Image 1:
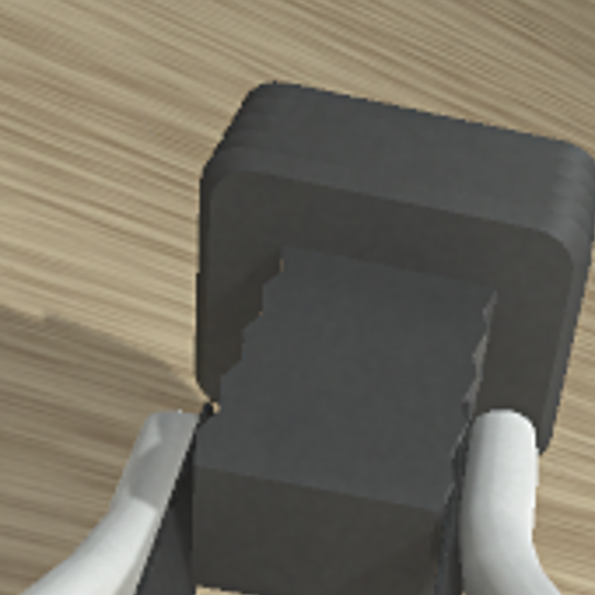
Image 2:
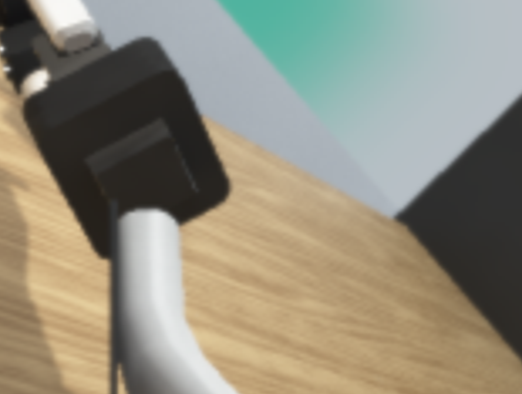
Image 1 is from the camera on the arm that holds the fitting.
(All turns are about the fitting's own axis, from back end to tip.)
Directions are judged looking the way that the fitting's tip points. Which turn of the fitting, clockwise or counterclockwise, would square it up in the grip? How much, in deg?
Counterclockwise, 12°
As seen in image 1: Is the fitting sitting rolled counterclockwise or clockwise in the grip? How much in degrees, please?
Clockwise, 12°
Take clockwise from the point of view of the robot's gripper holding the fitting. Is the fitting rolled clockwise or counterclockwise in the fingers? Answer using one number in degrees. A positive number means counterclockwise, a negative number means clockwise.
-12
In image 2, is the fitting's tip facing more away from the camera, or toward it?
Toward
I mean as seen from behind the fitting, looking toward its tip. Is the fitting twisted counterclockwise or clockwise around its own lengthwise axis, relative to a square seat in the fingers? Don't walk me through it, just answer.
Clockwise
